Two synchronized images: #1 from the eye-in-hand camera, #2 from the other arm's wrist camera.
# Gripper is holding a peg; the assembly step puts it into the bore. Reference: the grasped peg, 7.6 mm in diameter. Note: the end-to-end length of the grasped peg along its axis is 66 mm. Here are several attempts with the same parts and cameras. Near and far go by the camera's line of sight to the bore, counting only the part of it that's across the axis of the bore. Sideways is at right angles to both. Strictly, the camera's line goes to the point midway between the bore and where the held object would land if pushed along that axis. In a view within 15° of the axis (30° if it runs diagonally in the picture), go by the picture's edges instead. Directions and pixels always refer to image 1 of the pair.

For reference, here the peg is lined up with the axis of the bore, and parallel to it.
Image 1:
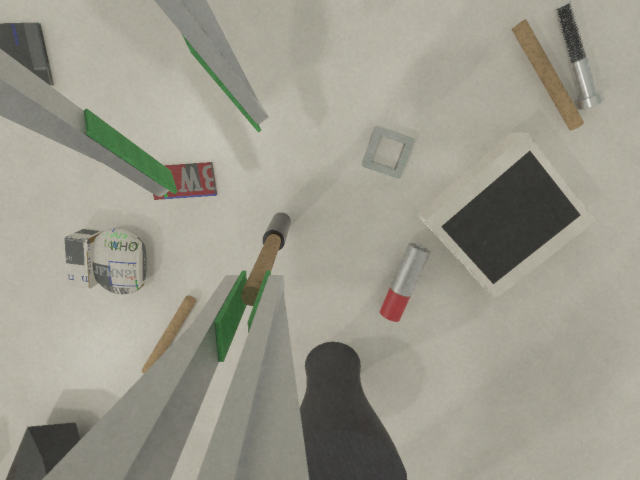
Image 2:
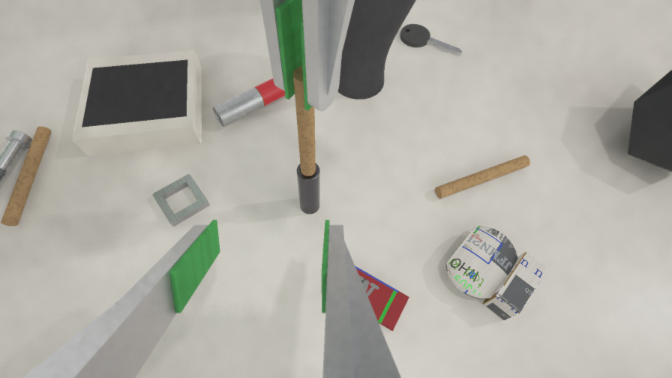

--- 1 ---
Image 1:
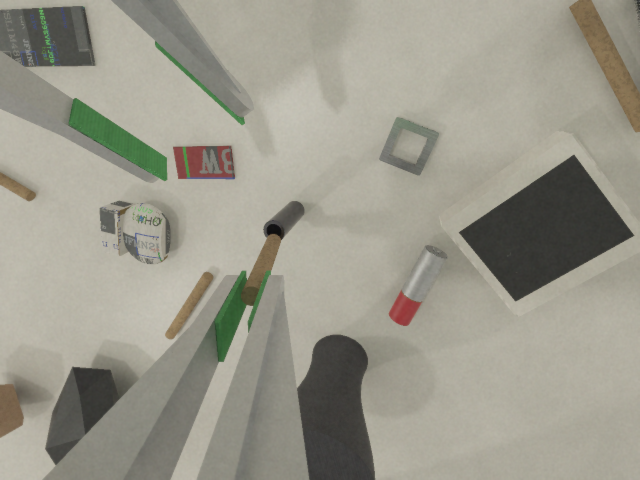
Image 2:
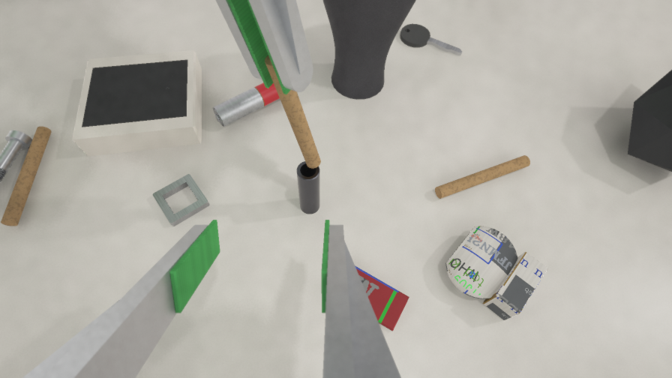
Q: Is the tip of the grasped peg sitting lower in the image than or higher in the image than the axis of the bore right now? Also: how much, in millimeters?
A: 5.0 mm lower

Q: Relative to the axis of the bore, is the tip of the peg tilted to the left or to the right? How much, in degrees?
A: 12 deg left
